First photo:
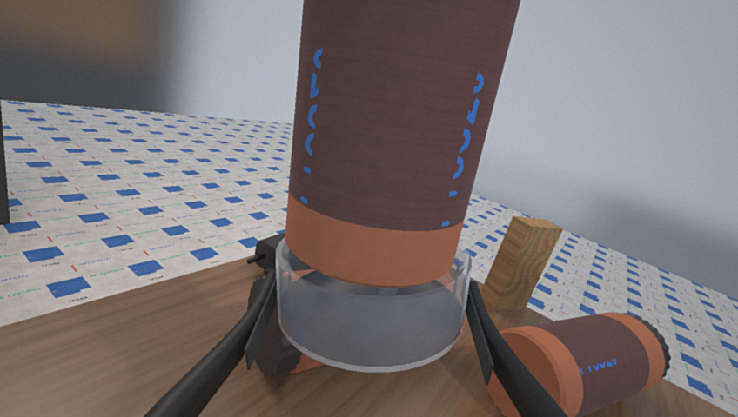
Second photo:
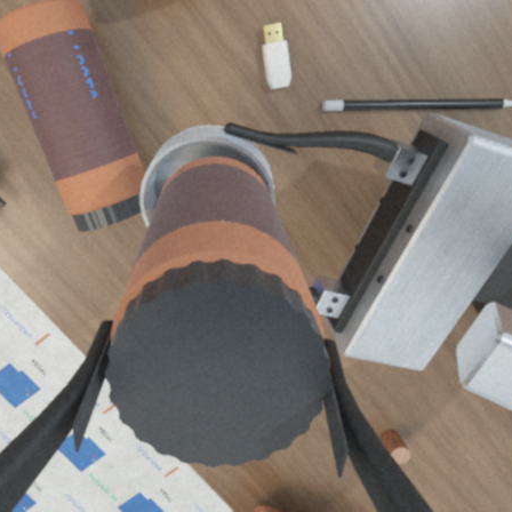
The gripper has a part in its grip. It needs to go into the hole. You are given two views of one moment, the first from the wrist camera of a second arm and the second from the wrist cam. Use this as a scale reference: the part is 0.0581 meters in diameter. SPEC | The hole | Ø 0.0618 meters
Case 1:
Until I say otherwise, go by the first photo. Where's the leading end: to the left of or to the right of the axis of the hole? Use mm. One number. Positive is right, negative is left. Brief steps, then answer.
Leading end at (369, 245), hole at (373, 248)
Gap along the axis ≈ 3.1 mm
Pushed straight in, it lands at (368, 253)
Its miss has a component of 4.6 px left
Scale that way ≈ 2.79 px/mm
Offset = 4.6 / 2.79 = 1.6 mm
Answer: -1.6
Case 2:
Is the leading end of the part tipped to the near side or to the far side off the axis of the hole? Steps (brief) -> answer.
If it were straight, the part would be seen about 67° from end-on
It's seen about 65° from end-on
Its back end leans 67 - 65 = 2° to the near side, so its leading end points to the far side
Answer: Far side
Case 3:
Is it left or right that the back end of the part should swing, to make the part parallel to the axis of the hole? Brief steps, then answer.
Leading end at (369, 245)
50 mm back along its center line: (393, 97)
If it were straight, that would be at (376, 95)
The difference has a component of 17.5 px right
At about 3.28 px/mm, that's 17.5 / 3.28 = 5.3 mm
Its back end leans asin(5.3 / 50) = 6° that way, so its leading end points left
Answer: Left
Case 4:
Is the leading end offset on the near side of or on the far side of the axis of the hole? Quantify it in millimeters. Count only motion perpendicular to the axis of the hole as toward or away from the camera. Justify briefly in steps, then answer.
The first photo: leading end at (369, 245), hole at (373, 248)
The second photo: leading end at (214, 212), hole at (206, 204)
Let g be the gap along the axis, d the offset away from the first photo's camera, and s the offset to the right in the first photo
s ≈ -1.6 mm
In the first photo it looks 0.9 mm out along the axis: 0.91 g + 0.4 d = 0.9
In the second photo it looks 4.7 mm across the axis (right is positive): -0.99 d + 0.14 s = 4.7
Solving: g = 3.2 mm, d = -5.0 mm
Answer: Near side, 5.0 mm
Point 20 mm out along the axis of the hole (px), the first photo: (376, 195)
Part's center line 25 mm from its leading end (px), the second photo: (215, 228)
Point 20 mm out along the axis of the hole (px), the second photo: (204, 220)
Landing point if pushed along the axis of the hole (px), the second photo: (215, 209)
